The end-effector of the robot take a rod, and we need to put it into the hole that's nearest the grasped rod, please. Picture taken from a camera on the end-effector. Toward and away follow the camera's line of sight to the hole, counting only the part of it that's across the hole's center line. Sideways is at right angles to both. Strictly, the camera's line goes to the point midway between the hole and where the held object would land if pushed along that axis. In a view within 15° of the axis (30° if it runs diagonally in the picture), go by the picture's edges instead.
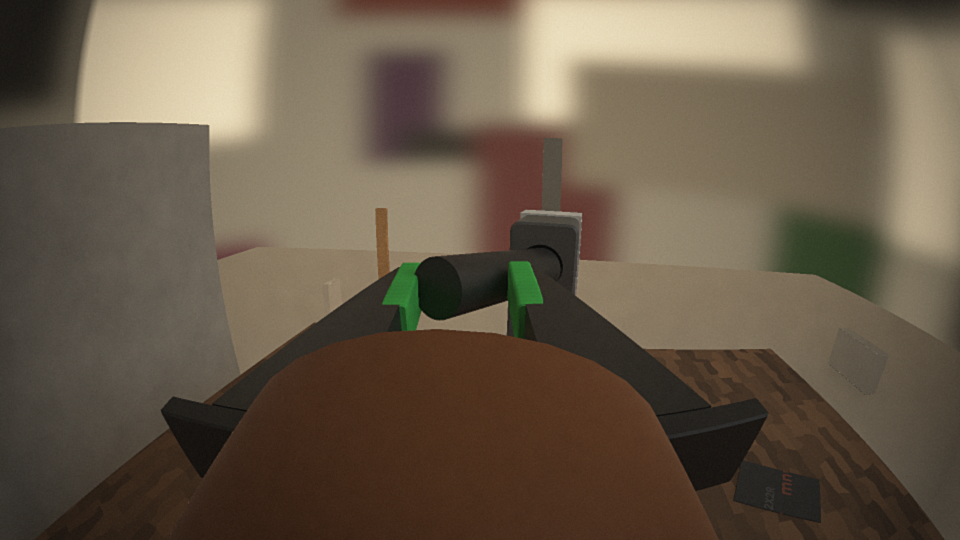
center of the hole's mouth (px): [540, 267]
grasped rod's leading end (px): [541, 268]
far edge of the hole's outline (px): [530, 286]
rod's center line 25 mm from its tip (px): [519, 272]
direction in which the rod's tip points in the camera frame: [0.56, -0.09, 0.82]
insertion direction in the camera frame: [0.28, -0.24, 0.93]
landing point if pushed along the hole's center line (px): [542, 266]
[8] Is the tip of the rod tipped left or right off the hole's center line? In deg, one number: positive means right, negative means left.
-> 19
